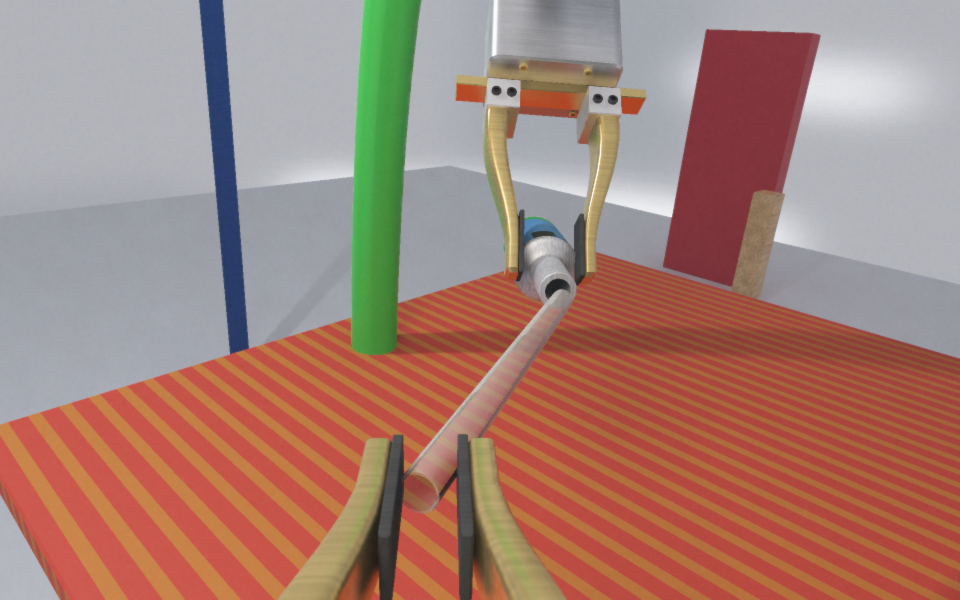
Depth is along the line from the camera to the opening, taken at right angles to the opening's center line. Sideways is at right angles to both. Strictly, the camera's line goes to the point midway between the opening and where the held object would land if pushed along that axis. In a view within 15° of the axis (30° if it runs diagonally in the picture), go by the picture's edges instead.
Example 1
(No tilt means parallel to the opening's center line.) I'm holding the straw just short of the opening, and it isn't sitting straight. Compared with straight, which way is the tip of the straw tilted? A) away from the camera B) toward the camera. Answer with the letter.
A
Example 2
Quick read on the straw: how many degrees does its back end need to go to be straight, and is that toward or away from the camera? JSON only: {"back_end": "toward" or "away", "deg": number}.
{"back_end": "away", "deg": 13}
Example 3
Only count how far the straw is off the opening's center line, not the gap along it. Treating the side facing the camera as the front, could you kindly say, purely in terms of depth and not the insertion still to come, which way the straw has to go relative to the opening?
Toward the front
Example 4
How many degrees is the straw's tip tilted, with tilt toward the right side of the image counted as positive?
16°
